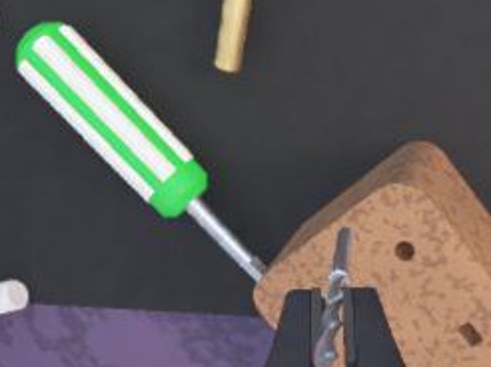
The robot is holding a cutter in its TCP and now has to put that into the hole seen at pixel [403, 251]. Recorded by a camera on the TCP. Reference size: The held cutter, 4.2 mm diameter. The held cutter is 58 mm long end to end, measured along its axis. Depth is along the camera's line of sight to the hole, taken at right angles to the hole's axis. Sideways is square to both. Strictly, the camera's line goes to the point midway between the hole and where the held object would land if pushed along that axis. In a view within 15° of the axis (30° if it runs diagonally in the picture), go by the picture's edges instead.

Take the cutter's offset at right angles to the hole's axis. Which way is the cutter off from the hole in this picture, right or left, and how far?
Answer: Left, 15.5 mm
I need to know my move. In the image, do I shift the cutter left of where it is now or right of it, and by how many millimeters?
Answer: Right of it, 15.5 mm
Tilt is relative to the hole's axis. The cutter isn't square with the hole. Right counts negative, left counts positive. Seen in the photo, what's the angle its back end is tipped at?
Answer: -8.5°
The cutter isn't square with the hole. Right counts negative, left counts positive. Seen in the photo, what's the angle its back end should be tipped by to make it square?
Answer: 8.5°
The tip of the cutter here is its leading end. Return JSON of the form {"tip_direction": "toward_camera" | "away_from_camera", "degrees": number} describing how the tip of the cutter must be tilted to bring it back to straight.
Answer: {"tip_direction": "toward_camera", "degrees": 4.7}
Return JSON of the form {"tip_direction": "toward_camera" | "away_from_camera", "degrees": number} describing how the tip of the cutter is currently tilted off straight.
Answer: {"tip_direction": "away_from_camera", "degrees": 4.7}
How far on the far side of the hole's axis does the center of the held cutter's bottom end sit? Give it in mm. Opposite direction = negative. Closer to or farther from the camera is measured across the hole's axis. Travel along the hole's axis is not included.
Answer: -5.8
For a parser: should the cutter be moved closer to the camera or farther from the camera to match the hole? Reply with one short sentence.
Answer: It should be moved farther from the camera.
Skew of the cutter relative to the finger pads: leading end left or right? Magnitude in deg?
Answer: Right, 5.6 degrees
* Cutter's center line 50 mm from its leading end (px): [329, 339]
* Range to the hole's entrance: 17.0 cm
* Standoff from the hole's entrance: 17.6 mm
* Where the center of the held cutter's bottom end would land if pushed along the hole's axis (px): [360, 209]
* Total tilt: 9.7 degrees
